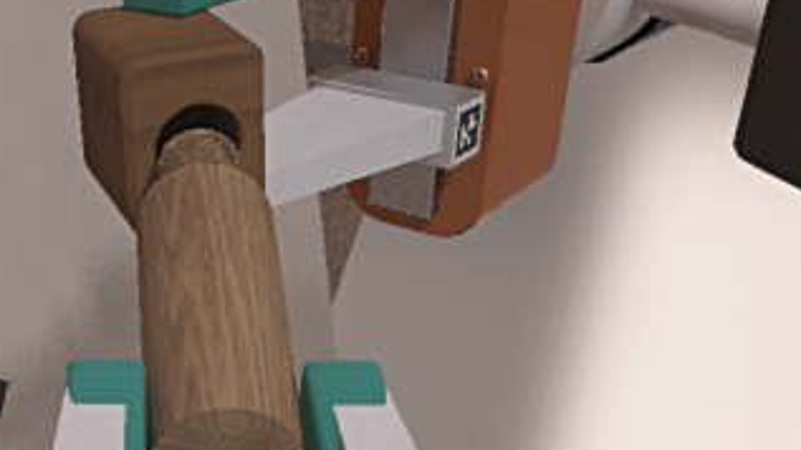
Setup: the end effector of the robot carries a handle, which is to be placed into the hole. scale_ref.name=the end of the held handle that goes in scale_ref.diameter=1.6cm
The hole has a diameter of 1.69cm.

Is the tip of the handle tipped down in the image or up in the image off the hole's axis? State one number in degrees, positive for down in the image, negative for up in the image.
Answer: -3
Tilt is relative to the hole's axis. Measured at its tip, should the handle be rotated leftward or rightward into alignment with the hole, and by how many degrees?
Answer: Leftward, 17°
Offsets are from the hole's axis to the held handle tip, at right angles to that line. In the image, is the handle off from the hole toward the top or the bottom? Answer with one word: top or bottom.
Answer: bottom
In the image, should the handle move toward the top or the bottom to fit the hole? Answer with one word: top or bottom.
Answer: top
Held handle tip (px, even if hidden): [199, 167]
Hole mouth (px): [199, 150]
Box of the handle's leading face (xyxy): [160, 130, 238, 203]
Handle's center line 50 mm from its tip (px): [212, 308]
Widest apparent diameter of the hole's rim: 91 px
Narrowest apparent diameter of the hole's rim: 79 px
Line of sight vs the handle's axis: 24°
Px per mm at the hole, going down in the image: 5.1
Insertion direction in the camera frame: [-0.30, -0.49, 0.82]
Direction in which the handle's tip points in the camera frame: [0.00, -0.55, 0.83]
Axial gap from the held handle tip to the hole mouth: 6 mm
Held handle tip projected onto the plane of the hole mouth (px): [189, 157]
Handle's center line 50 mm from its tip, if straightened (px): [313, 287]
